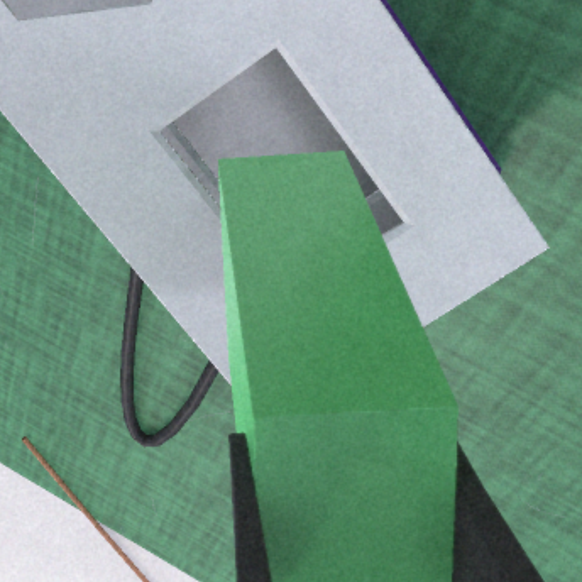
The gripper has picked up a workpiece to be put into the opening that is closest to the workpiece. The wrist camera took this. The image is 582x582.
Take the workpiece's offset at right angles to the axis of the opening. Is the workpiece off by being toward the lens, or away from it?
Away from the lens, 5 mm.

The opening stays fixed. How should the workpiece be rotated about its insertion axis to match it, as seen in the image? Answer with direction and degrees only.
counterclockwise 33 degrees

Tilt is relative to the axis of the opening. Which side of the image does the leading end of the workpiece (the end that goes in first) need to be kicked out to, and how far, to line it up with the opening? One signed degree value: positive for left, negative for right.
2°

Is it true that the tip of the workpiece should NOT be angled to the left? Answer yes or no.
no

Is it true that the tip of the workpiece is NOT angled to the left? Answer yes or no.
yes

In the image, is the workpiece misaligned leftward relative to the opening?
Yes
